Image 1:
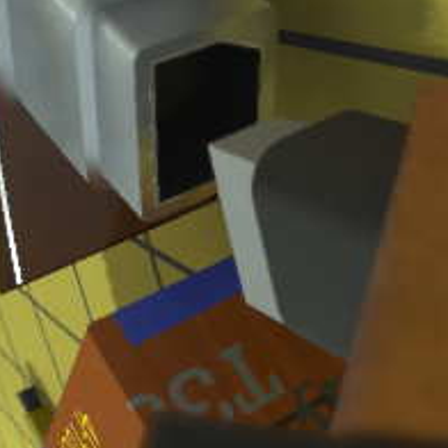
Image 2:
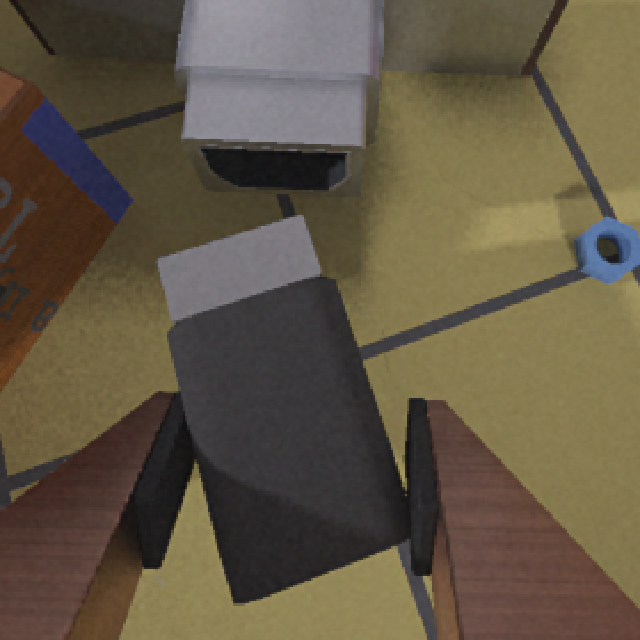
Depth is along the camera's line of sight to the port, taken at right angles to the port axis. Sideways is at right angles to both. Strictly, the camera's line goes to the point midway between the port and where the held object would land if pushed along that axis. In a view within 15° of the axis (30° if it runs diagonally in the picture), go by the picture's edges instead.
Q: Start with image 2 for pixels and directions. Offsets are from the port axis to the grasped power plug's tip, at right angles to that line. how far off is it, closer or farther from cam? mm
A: farther, 1.8 mm
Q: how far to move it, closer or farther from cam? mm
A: closer, 1.8 mm
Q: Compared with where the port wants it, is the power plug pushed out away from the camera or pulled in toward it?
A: Pushed out
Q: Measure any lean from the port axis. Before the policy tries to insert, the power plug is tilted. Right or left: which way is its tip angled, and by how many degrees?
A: Left, 20 degrees
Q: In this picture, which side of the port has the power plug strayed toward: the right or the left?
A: It has strayed toward the left.
